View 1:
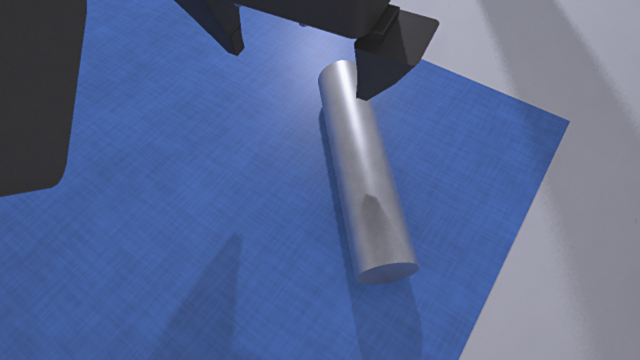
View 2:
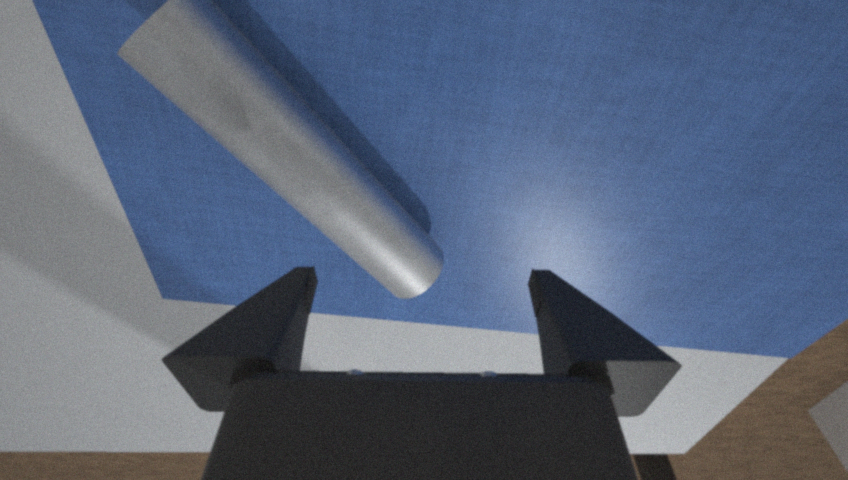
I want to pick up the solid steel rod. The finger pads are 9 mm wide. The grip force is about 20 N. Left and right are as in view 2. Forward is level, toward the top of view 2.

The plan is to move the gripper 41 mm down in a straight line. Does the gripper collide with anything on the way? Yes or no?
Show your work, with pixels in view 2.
Path of the gripper's tip: [423, 274] to [423, 204]
Height above the table: 69 mm to 28 mm
After 35 mm, a finger hits the solid steel rod at [332, 219].
Answer: Yes
